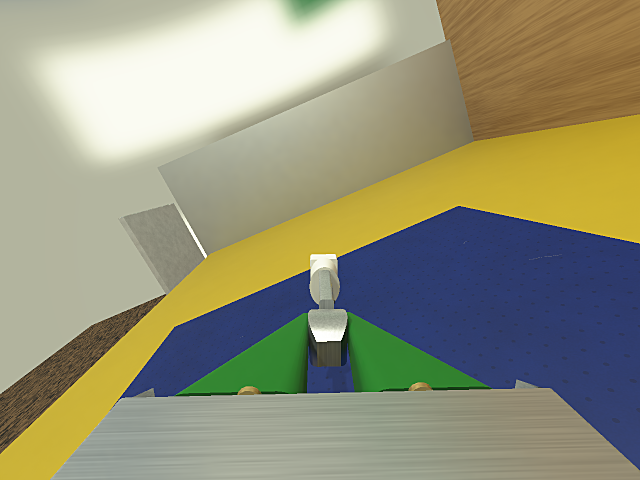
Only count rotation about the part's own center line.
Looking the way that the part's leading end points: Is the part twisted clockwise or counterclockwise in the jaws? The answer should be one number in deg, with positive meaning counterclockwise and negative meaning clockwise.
0
